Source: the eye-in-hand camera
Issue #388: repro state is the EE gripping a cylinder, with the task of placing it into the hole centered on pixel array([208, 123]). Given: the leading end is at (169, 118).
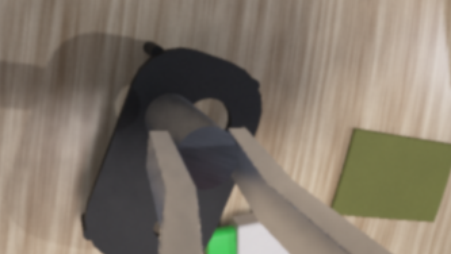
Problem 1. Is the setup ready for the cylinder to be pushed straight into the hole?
No. Shift the cylinder 1.6 cm right and 0.5 cm toward the bottom of the picture. Then guide it straight in.
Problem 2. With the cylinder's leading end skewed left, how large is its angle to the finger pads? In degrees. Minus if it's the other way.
-2
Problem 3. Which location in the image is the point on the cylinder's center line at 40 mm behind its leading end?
(201, 152)
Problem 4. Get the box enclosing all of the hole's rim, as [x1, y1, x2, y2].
[184, 98, 231, 146]
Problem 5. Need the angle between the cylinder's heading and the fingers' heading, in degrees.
12°
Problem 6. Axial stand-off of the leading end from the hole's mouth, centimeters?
1.1 cm
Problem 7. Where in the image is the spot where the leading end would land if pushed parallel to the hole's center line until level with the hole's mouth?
(162, 110)
